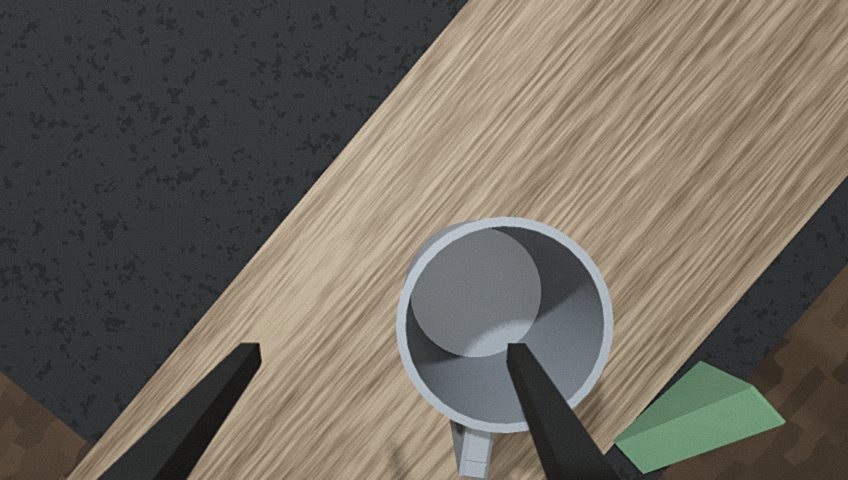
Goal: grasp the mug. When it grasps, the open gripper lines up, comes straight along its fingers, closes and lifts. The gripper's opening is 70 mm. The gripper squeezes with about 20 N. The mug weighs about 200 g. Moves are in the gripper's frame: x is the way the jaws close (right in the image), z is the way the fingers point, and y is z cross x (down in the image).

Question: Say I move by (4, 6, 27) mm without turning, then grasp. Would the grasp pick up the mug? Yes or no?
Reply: No

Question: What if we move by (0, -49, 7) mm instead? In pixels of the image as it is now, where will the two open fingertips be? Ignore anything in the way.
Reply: (250, 174) and (513, 176)

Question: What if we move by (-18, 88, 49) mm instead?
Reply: (287, 455) and (434, 454)
